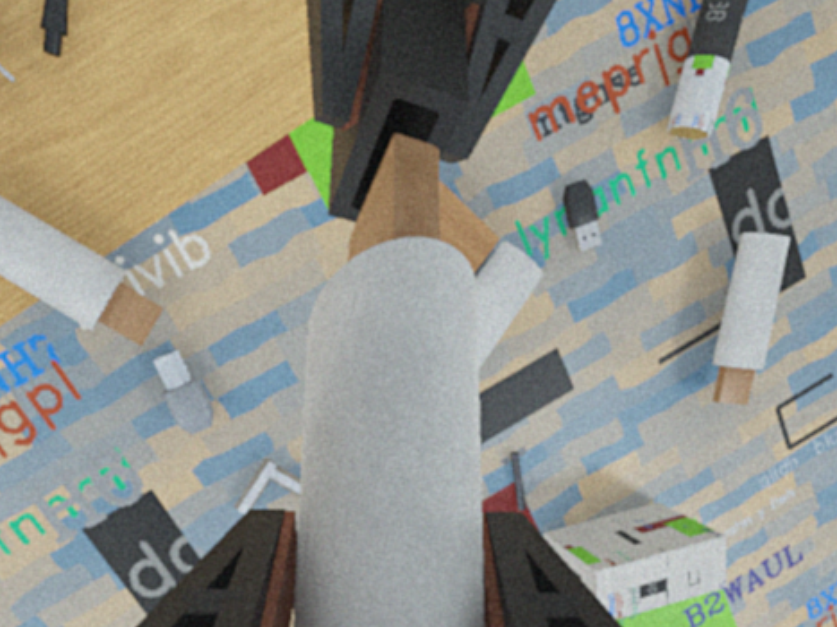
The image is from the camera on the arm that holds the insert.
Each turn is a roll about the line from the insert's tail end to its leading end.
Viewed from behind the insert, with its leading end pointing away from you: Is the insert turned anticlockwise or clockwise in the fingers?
Clockwise
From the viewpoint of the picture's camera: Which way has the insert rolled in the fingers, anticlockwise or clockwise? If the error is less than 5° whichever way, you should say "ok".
Clockwise
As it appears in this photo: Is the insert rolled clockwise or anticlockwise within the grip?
Clockwise
